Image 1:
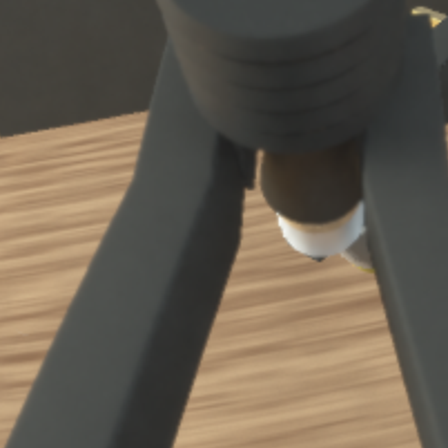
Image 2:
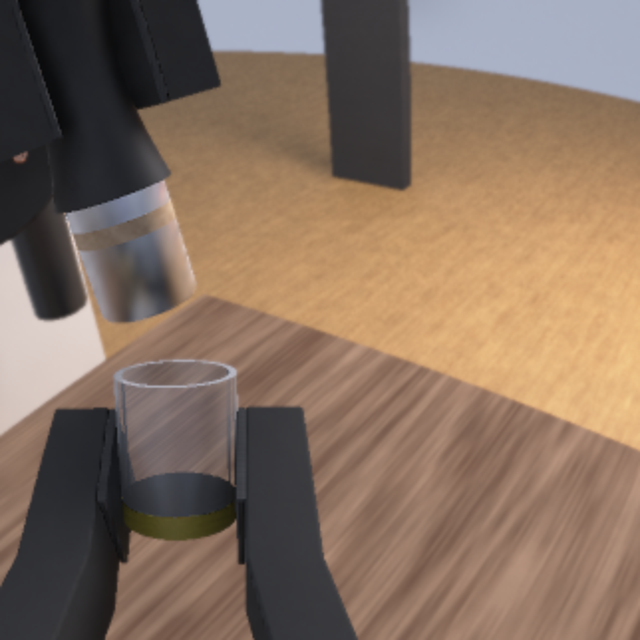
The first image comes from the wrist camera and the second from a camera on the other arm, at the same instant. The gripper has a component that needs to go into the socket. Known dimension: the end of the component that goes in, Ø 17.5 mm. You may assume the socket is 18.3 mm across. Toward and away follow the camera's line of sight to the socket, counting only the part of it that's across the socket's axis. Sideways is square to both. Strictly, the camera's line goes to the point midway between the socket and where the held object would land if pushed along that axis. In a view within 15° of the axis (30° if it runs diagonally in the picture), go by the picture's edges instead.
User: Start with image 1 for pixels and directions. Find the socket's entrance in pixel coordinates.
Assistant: [343, 197]
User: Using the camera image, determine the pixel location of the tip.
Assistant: [321, 219]
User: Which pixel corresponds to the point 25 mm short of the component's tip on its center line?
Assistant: [312, 164]
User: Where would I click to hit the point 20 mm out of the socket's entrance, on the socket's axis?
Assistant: [307, 161]
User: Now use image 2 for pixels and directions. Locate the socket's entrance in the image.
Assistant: [175, 372]
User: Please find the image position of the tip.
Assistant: [150, 302]
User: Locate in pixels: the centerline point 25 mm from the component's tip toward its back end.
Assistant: [105, 169]
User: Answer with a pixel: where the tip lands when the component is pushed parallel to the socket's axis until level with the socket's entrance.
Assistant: [152, 363]
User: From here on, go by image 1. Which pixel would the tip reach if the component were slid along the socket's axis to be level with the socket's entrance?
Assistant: [341, 236]
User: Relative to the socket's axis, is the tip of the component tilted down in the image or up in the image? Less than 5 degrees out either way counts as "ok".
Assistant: Down
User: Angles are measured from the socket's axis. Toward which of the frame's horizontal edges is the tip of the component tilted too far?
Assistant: Toward the bottom edge
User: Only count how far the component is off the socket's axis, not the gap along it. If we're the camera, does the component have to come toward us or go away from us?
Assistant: away from us
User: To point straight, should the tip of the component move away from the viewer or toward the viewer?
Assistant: toward
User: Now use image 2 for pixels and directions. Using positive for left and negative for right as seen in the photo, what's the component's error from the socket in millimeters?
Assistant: +3.9 mm
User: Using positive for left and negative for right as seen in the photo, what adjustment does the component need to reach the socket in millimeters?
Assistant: -3.9 mm
